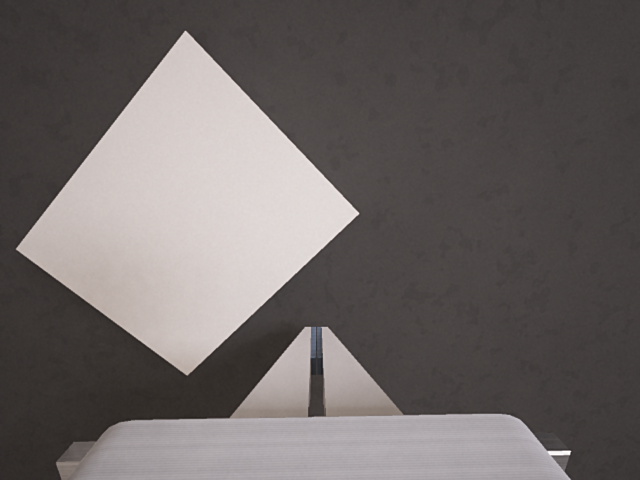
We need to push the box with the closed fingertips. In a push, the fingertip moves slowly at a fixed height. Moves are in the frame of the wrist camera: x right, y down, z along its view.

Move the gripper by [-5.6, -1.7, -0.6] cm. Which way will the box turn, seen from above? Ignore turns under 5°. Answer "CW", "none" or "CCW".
CW

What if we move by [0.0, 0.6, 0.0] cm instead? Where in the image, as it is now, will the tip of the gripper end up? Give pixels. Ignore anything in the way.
[316, 347]

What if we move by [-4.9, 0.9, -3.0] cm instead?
[181, 386]

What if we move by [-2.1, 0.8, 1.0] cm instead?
[275, 343]

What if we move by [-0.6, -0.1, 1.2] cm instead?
[304, 323]

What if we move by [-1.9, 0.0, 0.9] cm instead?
[279, 328]

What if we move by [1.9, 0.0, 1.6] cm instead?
[352, 323]
